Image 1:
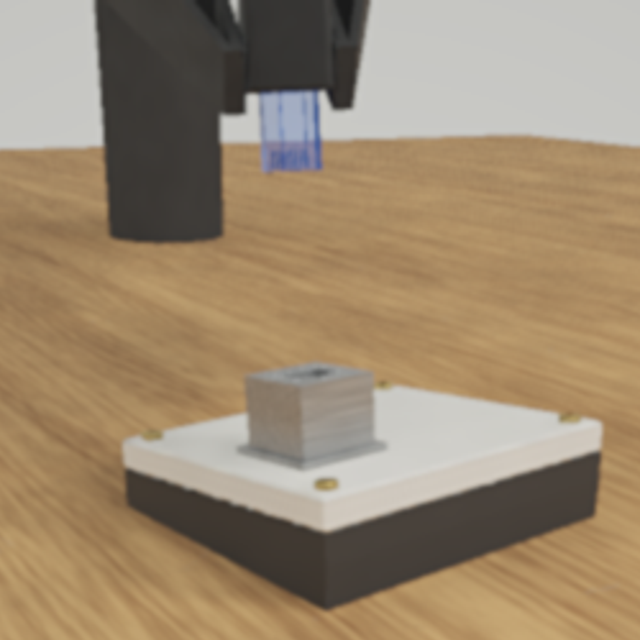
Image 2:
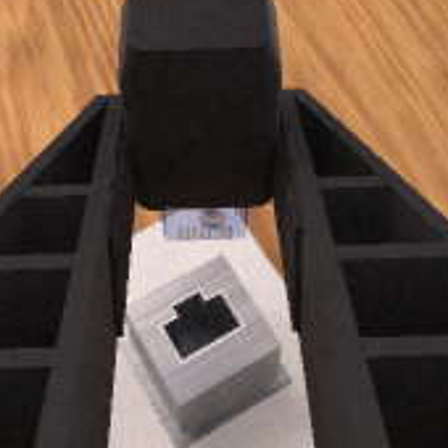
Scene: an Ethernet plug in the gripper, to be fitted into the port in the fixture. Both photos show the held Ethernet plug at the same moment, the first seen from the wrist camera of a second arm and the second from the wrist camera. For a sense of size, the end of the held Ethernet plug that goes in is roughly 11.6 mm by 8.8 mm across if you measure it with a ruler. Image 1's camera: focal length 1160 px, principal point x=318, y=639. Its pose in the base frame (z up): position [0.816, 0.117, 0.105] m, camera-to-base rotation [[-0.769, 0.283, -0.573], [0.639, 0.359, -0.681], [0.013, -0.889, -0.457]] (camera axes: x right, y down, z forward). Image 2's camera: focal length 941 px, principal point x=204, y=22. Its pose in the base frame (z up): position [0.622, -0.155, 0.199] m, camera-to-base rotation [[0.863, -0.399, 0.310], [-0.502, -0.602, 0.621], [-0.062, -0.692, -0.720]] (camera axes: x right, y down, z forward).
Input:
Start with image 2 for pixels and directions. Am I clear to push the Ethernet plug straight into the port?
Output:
No. Roll the Ethernet plug 29° anticlockwise, as seen from its rear end. Shift the Ethernet plug 1 mm to the left and 1 mm away from the viewer. Then push it straight in.
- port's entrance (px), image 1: x=308, y=373
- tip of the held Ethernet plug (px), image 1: x=292, y=170
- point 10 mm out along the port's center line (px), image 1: x=306, y=327
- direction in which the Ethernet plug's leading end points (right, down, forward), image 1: [0.05, 0.92, 0.39]
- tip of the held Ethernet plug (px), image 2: x=204, y=219
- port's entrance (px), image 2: x=201, y=325
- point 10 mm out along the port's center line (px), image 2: x=200, y=303
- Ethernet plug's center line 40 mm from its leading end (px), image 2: x=199, y=50
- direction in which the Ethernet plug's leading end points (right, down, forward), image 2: [0.02, 0.63, 0.77]
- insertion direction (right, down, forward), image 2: [0.02, 0.63, 0.77]
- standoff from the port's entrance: 42 mm
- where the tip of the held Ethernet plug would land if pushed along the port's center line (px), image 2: x=208, y=331
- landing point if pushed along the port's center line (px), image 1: x=302, y=373
